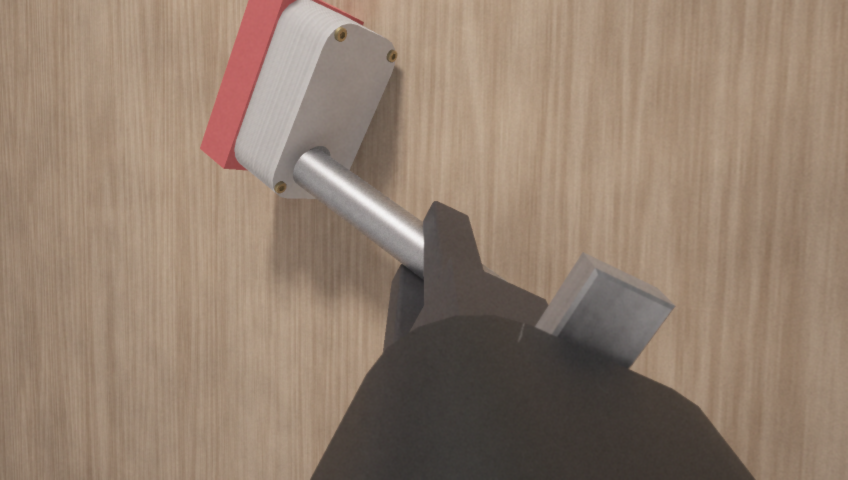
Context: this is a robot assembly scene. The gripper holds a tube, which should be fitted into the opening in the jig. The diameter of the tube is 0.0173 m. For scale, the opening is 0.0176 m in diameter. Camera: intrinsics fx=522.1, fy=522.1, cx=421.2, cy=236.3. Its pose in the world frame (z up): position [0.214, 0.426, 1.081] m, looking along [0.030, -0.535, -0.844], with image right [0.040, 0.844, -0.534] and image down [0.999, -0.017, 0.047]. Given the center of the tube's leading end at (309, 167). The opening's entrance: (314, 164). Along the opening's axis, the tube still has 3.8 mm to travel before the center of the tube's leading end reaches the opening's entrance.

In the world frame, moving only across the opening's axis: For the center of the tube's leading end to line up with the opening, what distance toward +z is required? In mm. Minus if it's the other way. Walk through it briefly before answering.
Move toward the bottom of the picture ≈ -2.4 mm, along [0.78, -0.51, 0.37]
Move away from the viewer ≈ 6.2 mm, along [0.31, -0.20, -0.93]
z: -2.4 × 0.37 + 6.2 × -0.93 = -6.7 mm
Answer: -6.7
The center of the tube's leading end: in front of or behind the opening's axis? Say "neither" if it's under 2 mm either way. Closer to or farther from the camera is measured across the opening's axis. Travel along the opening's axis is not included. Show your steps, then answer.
Tip at (309, 167), opening at (314, 164)
Gap along the axis ≈ 3.8 mm
Pushed straight in, it lands at (303, 162)
Its miss has a component of 9.7 px toward the viewer
Scale that way ≈ 1.56 px/mm
Offset = 9.7 / 1.56 = 6.2 mm
Answer: In front
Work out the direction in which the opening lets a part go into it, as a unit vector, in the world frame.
[-0.55, -0.84, 0.00]
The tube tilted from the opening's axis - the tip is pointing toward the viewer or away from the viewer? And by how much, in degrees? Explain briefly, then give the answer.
Tip at (309, 167)
50 mm back along its center line: (397, 231)
If it were straight, that would be at (393, 230)
The difference has a component of 3.3 px away from the viewer
At about 1.25 px/mm, that's 3.3 / 1.25 = 2.6 mm
Its back end leans asin(2.6 / 50) = 3° that way, so its tip points toward the viewer
Answer: Toward, 3°
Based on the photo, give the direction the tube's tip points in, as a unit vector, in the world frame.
[-0.56, -0.83, 0.05]
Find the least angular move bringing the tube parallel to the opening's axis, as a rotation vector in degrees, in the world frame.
[3, -2, 1]
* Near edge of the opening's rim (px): (303, 155)
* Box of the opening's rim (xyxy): [298, 145, 330, 182]
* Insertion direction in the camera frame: [-0.73, -0.53, 0.43]
